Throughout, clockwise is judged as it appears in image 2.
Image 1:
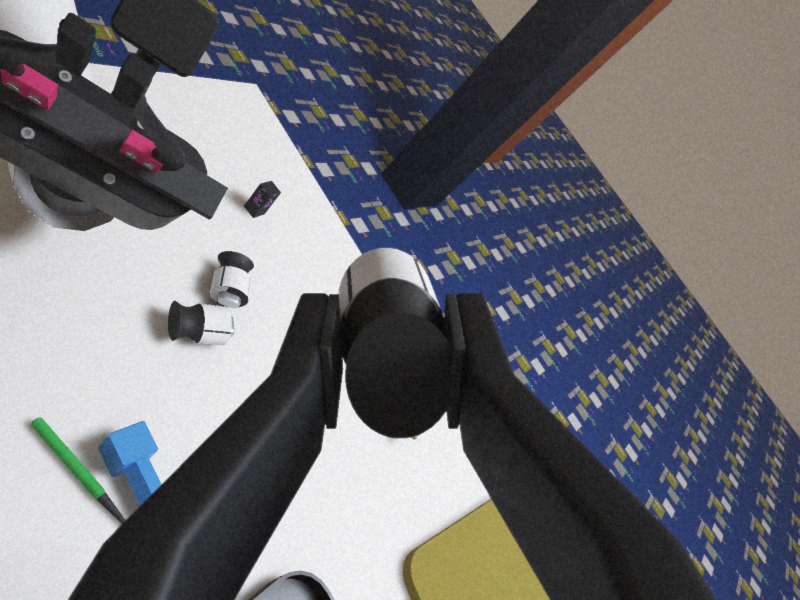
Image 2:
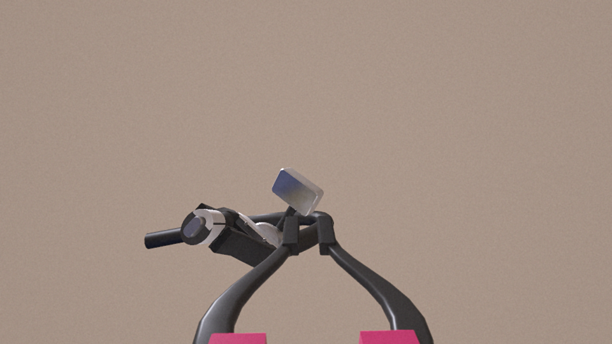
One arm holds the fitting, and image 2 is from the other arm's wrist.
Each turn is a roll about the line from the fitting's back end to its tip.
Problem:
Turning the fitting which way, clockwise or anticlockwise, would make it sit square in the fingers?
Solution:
Anticlockwise
